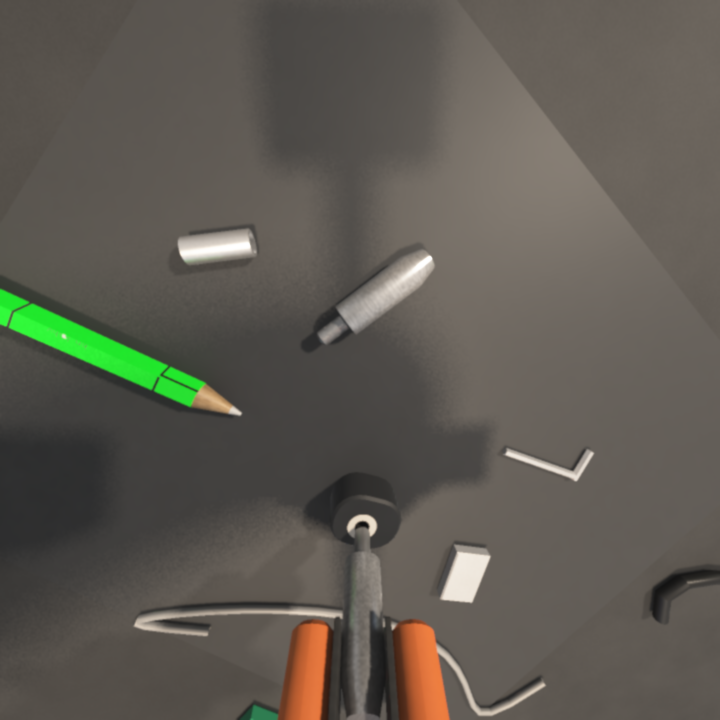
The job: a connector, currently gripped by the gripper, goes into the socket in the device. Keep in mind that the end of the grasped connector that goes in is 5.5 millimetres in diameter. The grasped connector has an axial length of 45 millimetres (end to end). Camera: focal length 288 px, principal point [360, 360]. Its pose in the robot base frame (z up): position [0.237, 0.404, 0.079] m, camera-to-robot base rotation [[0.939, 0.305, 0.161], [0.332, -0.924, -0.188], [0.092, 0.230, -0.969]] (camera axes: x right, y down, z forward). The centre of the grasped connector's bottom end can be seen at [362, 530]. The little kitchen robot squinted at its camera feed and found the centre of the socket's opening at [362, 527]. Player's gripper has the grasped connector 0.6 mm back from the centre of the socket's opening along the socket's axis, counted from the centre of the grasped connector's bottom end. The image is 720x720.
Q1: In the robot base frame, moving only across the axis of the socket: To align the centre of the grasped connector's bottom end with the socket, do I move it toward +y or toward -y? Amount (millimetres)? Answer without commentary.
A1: 0.7 mm +y

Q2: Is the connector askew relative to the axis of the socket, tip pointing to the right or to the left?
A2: Right

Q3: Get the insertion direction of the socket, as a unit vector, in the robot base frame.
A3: [0.00, 0.00, -1.00]

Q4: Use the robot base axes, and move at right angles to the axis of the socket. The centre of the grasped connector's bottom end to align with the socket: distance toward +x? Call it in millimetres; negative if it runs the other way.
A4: -0.3

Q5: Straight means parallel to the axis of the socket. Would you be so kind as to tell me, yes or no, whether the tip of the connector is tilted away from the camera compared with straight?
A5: No

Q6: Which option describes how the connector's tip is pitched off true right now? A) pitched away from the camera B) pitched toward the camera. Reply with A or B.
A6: B

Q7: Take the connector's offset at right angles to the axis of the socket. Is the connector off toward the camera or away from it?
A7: away

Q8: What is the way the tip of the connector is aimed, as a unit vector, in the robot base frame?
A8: [0.01, 0.24, -0.97]

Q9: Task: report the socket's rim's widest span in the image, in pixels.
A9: 16

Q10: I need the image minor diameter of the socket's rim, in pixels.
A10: 13

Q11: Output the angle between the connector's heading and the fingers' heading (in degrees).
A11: 0.0

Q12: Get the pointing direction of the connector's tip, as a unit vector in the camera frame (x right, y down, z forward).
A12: [0.00, -0.44, 0.90]

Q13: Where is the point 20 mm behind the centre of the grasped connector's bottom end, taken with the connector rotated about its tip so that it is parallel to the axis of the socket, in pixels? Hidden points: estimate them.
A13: [368, 583]

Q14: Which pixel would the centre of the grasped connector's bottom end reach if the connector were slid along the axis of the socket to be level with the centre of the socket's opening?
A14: [362, 528]

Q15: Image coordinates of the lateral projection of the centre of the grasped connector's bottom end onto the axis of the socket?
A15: [362, 528]
